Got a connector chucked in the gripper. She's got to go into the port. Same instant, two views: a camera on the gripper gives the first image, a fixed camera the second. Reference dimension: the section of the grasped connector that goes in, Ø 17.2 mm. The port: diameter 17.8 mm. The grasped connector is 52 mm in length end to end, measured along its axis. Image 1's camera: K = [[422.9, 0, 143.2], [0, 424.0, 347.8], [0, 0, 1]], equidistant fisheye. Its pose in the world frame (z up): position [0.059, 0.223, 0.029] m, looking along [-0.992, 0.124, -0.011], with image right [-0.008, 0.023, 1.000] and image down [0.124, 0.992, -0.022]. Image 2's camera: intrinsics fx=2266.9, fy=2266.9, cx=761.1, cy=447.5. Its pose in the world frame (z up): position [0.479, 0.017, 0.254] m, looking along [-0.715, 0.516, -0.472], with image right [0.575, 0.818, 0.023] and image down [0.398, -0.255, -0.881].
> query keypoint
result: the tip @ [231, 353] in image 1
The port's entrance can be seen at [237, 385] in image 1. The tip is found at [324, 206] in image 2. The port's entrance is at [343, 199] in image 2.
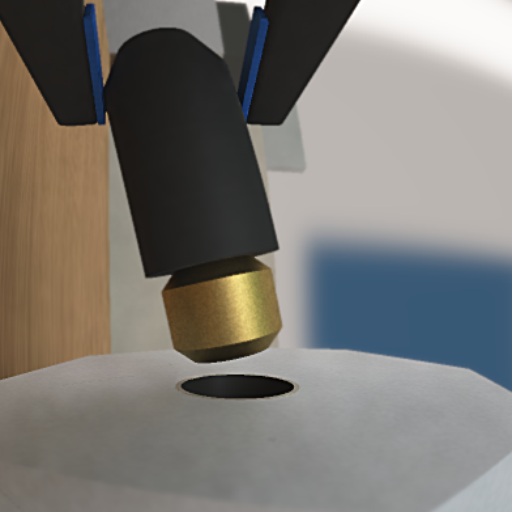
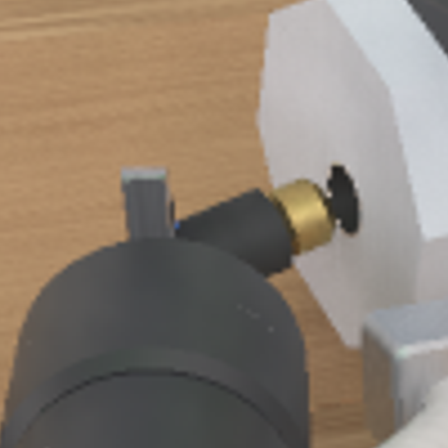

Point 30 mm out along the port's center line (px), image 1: [234, 190]
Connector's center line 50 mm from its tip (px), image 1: [159, 59]
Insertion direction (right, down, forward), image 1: [0.02, 0.99, 0.12]
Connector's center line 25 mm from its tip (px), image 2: [232, 245]
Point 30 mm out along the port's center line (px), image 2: [229, 224]
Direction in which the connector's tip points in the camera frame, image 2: [0.81, -0.42, 0.41]
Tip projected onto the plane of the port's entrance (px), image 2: [342, 202]
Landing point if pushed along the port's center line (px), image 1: [231, 384]
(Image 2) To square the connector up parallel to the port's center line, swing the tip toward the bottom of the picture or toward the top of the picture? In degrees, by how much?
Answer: Down, 10 deg
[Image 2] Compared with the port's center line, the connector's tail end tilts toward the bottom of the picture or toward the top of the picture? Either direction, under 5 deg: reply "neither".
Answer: Down
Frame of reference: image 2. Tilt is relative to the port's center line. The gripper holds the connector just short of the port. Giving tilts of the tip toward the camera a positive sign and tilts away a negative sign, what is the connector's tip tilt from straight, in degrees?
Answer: +5°
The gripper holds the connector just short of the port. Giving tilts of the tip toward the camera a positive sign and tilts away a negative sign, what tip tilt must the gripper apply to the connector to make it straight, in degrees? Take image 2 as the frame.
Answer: -5°
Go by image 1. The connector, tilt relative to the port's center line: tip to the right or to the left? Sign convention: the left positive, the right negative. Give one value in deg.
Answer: -11
